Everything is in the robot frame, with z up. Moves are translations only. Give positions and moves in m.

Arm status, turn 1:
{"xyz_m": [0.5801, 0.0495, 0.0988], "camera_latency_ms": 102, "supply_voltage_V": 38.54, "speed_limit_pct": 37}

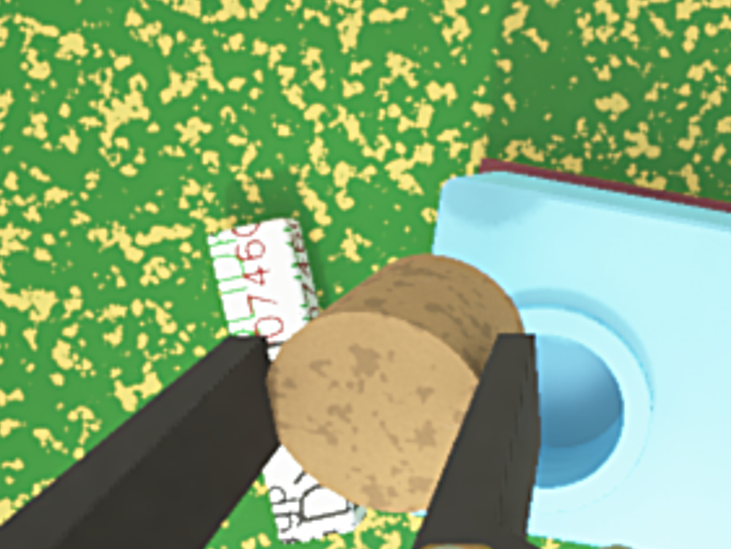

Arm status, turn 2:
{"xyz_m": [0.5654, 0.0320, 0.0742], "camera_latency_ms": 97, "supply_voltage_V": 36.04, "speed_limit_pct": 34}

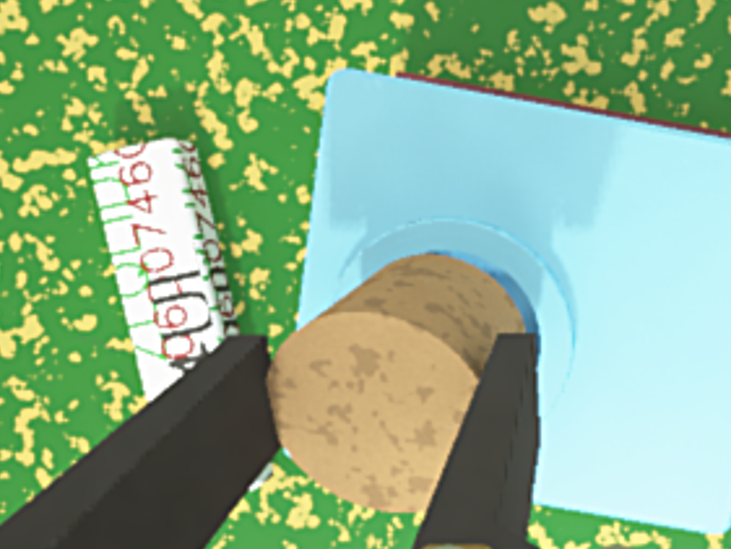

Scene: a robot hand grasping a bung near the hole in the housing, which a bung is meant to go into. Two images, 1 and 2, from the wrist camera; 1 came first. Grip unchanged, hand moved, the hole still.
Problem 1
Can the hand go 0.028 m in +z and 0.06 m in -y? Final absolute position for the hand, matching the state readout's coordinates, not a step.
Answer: [0.5654, -0.0280, 0.1022]
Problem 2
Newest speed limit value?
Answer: 34%
